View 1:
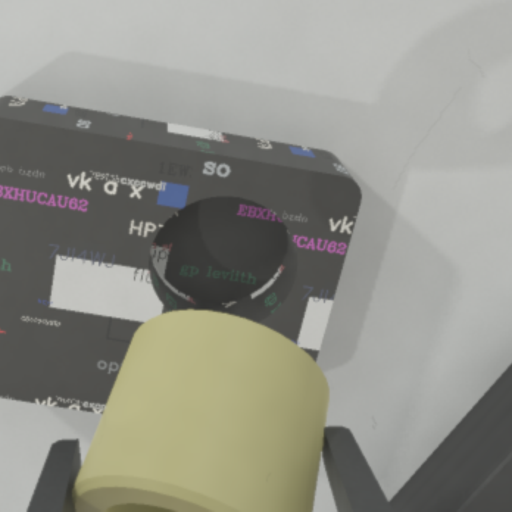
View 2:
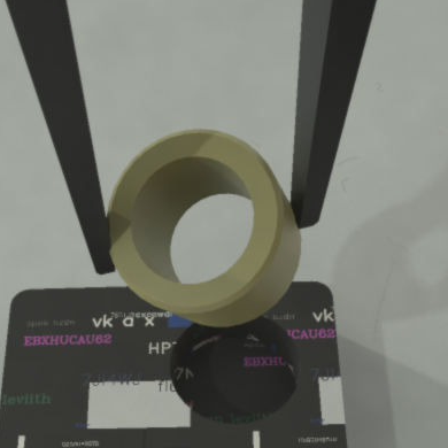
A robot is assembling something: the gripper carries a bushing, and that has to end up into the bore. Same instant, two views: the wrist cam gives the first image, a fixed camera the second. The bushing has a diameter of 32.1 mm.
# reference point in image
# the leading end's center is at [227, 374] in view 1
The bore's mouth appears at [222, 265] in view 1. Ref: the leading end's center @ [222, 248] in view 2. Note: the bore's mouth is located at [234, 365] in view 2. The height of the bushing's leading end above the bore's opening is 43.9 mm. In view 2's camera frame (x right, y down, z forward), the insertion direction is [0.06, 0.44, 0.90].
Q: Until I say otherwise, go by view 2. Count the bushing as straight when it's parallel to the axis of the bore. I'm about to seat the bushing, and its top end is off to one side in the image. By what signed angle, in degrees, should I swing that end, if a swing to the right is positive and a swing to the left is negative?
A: 11.6°
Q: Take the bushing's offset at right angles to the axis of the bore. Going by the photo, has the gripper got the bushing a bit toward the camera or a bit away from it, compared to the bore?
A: A bit away from the camera, 1.9 mm.
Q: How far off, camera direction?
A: 1.9 mm too far from the camera.
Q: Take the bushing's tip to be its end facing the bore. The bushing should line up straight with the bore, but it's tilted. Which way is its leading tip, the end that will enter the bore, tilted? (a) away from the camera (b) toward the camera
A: a
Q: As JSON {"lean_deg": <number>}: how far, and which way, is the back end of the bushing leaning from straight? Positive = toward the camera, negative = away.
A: {"lean_deg": 27.6}
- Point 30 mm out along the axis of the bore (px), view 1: [235, 341]
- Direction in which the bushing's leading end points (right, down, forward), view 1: [0.30, -0.64, 0.70]
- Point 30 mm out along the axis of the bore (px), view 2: [236, 295]
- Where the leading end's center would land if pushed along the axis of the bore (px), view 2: [222, 358]
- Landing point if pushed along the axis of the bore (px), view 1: [210, 255]
